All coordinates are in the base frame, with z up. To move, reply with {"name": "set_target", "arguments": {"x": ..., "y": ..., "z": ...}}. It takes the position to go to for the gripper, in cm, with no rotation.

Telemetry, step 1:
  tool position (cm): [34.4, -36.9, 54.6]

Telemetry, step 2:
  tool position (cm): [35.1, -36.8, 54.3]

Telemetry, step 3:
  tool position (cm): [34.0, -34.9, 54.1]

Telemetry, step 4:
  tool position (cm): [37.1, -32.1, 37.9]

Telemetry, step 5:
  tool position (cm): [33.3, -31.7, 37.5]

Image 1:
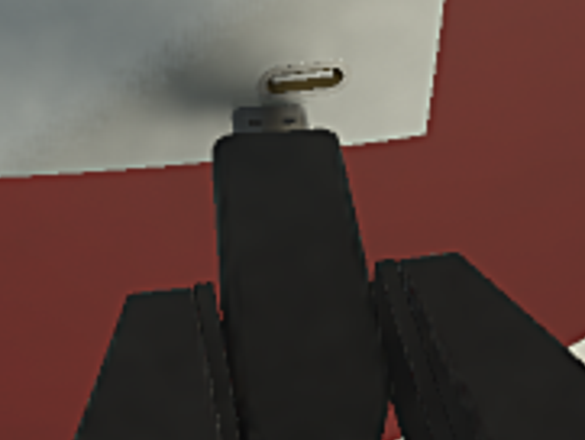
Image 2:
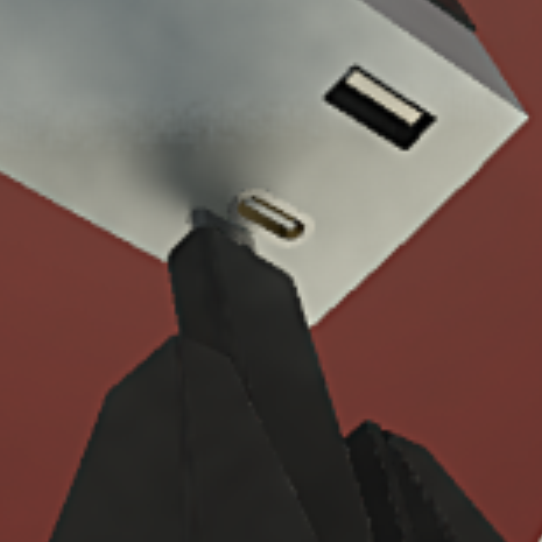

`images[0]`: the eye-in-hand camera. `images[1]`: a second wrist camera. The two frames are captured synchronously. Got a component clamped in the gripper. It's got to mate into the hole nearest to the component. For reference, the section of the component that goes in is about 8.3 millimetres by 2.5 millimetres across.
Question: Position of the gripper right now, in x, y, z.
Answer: [33.3, -31.7, 37.5]
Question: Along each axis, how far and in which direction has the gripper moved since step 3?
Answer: [-0.7, 3.2, -16.6]
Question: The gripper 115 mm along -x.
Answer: {"name": "set_target", "arguments": {"x": 21.8, "y": -31.7, "z": 37.5}}
